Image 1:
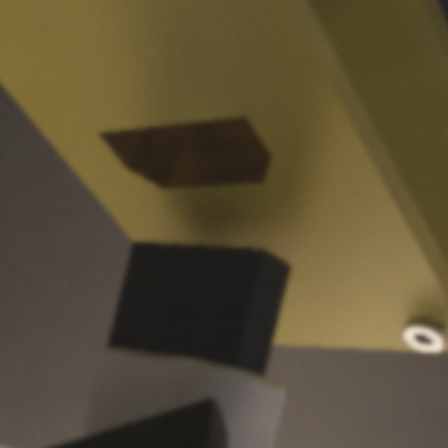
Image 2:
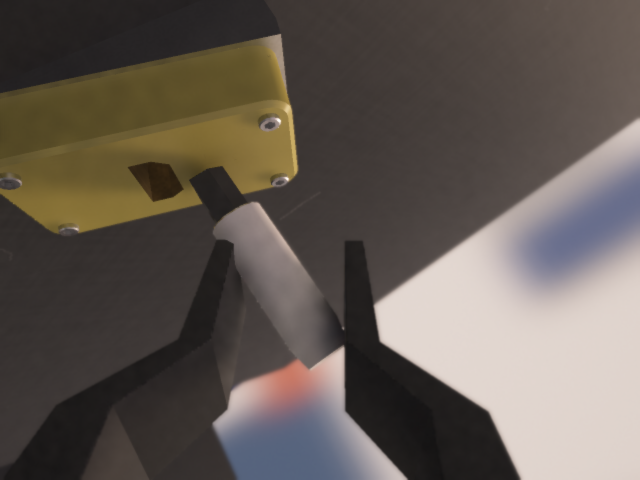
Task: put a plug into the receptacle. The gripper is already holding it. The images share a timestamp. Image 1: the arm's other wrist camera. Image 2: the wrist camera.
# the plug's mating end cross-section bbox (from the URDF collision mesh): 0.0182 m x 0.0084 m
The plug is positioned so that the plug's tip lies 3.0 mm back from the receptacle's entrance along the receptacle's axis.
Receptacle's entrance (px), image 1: [190, 156]
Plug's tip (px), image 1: [219, 256]
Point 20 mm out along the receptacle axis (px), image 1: [109, 321]
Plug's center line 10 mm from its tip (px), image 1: [197, 346]
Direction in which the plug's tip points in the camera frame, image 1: [0.24, -0.97, 0.04]
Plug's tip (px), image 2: [211, 185]
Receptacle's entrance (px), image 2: [159, 181]
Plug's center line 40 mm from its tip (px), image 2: [303, 319]
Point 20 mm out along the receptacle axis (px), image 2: [171, 257]
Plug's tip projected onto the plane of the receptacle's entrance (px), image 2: [209, 174]
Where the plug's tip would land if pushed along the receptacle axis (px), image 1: [229, 234]
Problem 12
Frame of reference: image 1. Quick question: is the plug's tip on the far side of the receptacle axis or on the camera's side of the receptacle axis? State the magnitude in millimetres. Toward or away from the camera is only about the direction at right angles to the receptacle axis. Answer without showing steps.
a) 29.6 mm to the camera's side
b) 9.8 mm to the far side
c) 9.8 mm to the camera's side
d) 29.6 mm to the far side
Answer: b
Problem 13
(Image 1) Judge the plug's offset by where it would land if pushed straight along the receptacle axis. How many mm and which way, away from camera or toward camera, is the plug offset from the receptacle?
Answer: 9.8 mm away from the camera.
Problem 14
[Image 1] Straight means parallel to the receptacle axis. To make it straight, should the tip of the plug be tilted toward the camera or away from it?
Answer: The tip should be tilted 17° away from the camera.
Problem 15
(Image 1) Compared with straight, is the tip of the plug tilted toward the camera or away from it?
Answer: The tip is tilted 17° toward the camera.
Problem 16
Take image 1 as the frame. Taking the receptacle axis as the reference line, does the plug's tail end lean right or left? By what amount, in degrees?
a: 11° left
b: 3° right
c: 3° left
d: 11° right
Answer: d
